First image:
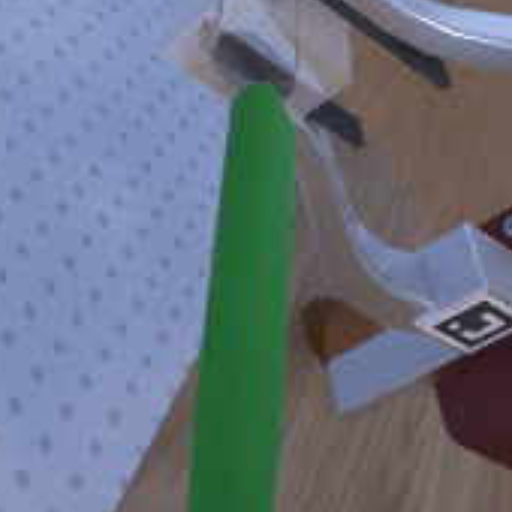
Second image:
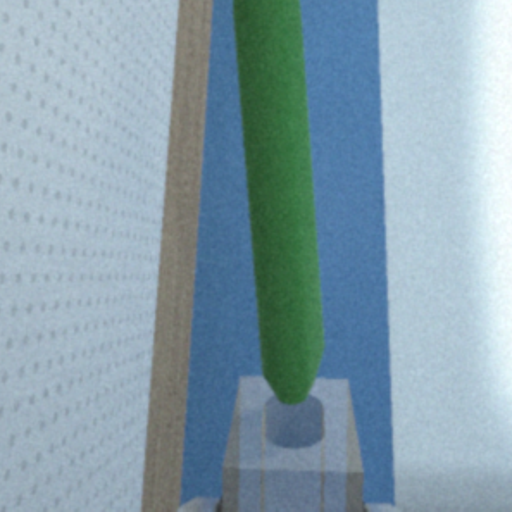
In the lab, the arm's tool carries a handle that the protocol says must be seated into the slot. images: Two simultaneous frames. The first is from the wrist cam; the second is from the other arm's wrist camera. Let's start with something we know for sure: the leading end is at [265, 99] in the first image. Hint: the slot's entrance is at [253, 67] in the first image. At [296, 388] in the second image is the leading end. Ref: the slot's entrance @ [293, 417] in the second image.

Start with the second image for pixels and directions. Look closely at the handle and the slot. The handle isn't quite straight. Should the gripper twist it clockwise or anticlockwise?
anticlockwise
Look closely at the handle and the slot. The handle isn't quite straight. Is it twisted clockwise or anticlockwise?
clockwise
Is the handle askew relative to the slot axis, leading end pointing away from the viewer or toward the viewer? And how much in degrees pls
Away, 4.3°
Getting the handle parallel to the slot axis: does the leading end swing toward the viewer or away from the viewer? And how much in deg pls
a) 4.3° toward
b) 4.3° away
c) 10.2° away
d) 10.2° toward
a
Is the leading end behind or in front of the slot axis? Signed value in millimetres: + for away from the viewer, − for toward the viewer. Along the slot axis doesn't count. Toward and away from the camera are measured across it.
-2.4
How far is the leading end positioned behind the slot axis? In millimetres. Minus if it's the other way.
-2.4
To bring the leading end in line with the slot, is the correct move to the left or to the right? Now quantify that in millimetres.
Left, 0.3 mm
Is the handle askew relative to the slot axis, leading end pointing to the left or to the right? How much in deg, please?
Right, 4.9°
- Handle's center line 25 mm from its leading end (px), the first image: [252, 250]
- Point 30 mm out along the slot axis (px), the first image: [237, 222]
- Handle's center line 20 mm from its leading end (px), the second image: [284, 233]
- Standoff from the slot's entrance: 5.0 mm
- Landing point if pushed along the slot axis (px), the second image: [295, 428]
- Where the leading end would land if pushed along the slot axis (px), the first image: [267, 77]
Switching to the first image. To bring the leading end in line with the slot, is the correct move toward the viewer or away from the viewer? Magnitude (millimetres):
Toward, 1.3 mm
